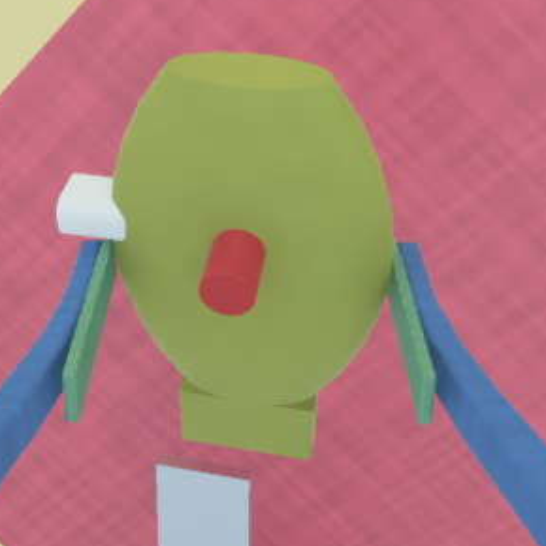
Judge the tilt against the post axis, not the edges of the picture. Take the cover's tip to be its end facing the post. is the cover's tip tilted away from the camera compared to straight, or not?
yes

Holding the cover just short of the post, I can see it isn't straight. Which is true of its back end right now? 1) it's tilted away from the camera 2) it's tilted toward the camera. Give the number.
2

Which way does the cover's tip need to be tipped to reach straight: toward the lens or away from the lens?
Toward the lens, by 13°.

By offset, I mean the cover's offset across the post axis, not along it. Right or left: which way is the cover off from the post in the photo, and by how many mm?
Right, 9.7 mm

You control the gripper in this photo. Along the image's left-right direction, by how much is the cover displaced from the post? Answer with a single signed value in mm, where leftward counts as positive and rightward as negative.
-9.7 mm

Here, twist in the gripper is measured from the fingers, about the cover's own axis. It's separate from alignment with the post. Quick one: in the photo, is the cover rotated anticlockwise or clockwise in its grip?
It's rotated clockwise in its grip.

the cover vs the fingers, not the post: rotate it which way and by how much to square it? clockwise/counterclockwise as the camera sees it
counterclockwise, 10°

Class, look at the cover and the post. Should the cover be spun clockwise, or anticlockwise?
clockwise

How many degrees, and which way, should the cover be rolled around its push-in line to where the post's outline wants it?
2° clockwise.

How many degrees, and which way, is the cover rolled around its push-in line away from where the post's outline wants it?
2° counterclockwise.
